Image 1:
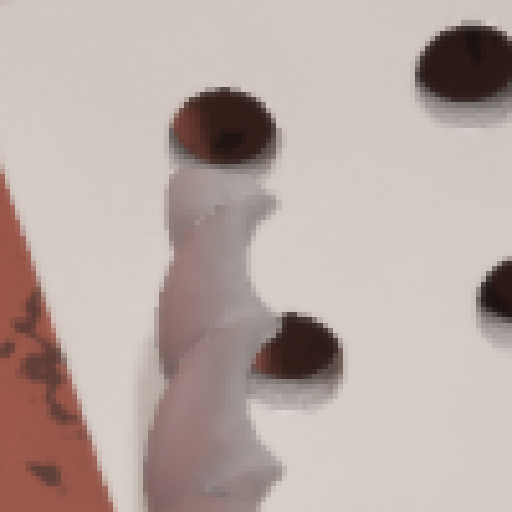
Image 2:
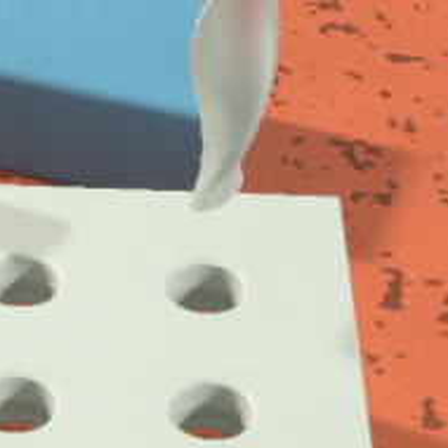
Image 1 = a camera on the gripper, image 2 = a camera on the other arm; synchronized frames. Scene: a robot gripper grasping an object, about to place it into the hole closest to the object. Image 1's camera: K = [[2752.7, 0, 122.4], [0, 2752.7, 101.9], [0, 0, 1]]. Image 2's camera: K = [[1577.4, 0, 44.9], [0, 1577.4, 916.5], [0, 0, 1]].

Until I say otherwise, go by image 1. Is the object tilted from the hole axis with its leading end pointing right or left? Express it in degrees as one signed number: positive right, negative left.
0

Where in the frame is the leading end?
[222, 194]

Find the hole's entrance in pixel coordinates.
[223, 141]

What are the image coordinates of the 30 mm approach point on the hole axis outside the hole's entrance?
[219, 286]

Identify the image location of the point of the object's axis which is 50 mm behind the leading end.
[213, 491]

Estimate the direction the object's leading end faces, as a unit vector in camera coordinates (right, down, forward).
[0.05, -0.34, 0.94]

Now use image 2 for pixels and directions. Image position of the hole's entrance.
[205, 286]

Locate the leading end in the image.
[216, 190]

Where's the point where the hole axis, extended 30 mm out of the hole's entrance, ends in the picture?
[237, 19]

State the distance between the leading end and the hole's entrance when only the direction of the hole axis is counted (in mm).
11.8 mm

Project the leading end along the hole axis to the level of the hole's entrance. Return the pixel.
[205, 286]

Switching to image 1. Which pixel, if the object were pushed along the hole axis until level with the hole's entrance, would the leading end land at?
[224, 141]
